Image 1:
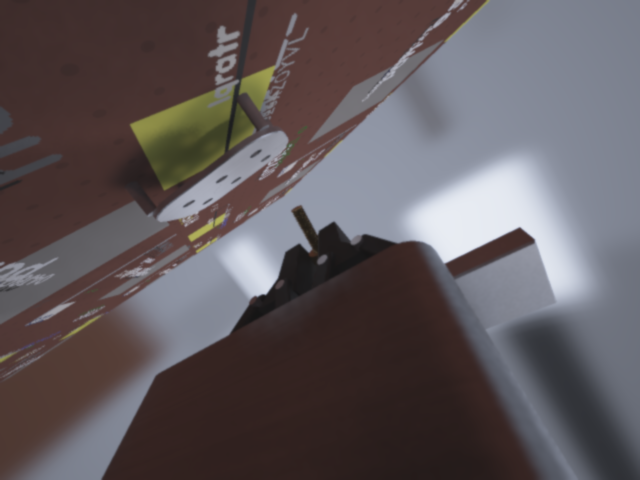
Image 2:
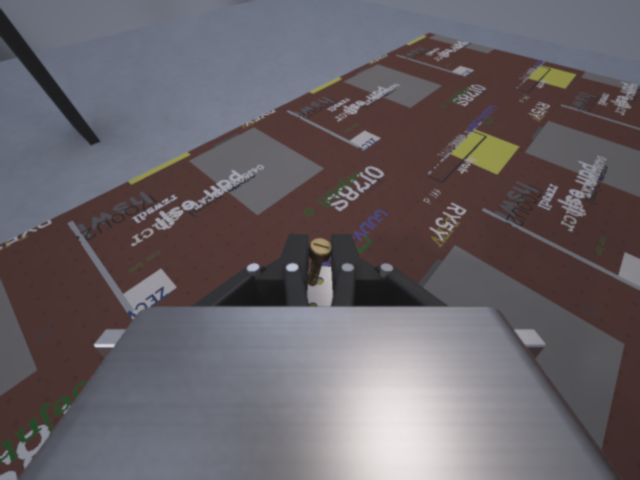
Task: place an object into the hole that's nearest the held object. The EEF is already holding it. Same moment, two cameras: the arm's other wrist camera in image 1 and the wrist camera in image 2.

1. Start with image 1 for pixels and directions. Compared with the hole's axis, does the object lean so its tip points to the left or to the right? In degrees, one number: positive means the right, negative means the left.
6
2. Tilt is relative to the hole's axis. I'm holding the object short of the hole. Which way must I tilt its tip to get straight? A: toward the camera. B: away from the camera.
B
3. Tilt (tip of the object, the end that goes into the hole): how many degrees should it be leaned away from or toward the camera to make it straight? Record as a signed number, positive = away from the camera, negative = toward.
12°
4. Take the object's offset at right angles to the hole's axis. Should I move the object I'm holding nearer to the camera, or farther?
I should move it nearer.
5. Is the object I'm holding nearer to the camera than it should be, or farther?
It's farther than it should be.
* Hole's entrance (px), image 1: (255, 153)
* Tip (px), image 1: (296, 208)
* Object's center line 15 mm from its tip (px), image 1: (311, 235)
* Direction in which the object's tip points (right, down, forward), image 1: [-0.44, -0.82, -0.36]
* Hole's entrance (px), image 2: (313, 306)
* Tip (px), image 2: (311, 282)
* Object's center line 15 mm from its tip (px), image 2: (316, 265)
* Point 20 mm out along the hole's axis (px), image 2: (312, 293)
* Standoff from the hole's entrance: 29 mm
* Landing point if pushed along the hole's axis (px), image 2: (313, 303)
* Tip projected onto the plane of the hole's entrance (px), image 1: (258, 153)
